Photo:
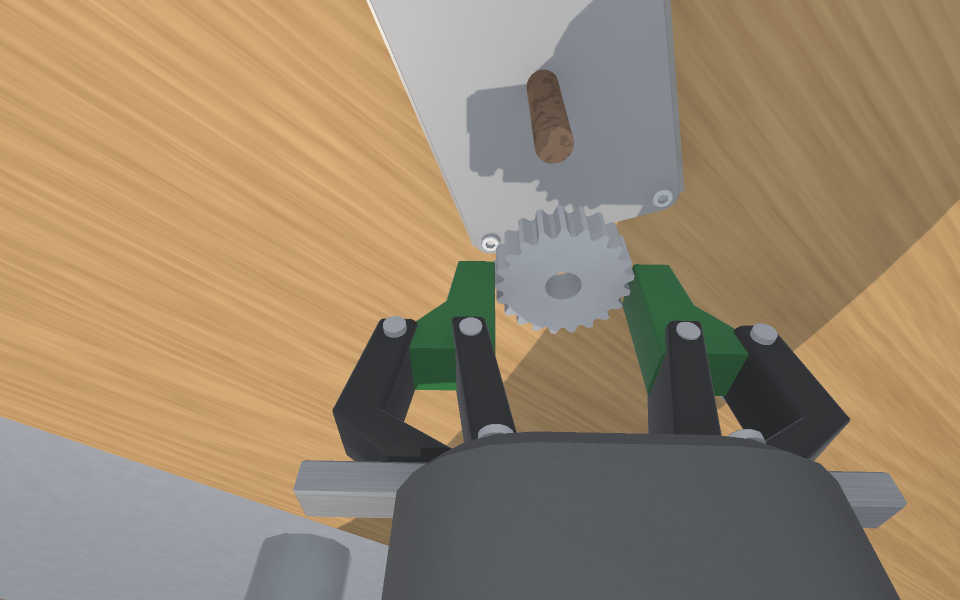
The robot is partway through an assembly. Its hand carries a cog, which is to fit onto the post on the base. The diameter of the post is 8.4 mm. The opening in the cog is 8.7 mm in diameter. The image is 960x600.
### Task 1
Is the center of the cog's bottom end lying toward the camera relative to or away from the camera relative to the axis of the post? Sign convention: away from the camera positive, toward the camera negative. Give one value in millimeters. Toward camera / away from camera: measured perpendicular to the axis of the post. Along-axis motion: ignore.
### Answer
+30.1
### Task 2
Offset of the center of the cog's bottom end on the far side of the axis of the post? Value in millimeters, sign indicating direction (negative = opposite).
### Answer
+30.1
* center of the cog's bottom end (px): [559, 261]
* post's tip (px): [554, 145]
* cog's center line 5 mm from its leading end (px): [561, 274]
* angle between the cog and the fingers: 0°
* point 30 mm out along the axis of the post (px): [570, 226]
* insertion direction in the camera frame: [0.02, -0.68, 0.73]
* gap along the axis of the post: 2.0 mm
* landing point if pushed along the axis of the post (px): [558, 256]
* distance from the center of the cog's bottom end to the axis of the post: 30.3 mm
